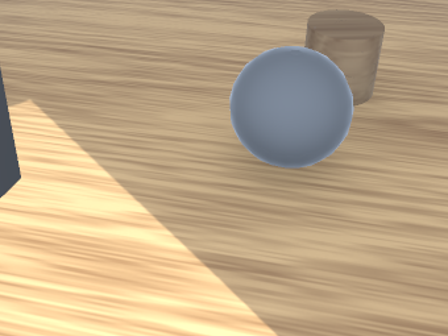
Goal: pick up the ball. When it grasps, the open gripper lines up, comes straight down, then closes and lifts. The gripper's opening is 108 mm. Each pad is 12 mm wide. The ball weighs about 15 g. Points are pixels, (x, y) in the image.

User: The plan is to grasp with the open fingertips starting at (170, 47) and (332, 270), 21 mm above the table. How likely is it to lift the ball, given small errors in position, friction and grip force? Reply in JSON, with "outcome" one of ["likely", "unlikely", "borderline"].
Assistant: {"outcome": "unlikely"}
